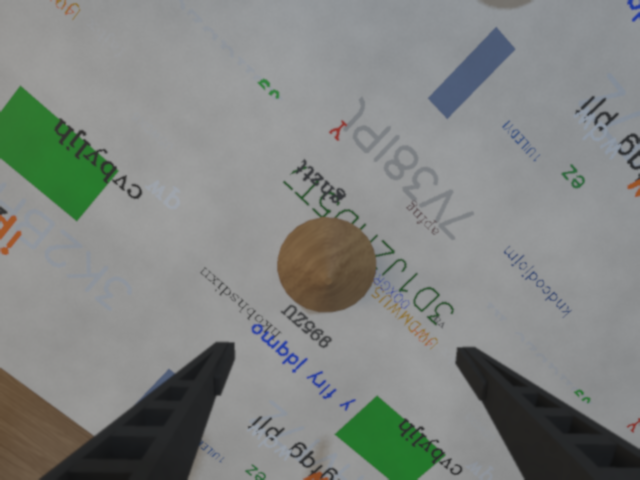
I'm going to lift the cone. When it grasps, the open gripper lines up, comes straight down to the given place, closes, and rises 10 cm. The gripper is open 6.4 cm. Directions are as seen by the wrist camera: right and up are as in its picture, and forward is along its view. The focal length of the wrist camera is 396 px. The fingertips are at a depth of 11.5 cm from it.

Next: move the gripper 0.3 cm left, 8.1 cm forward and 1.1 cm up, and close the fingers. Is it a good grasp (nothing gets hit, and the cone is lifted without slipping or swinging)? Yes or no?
No

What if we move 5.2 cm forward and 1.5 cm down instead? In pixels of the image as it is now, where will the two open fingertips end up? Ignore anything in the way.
(261, 352) and (413, 355)

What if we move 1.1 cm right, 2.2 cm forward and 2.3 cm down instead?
(282, 398) and (466, 402)
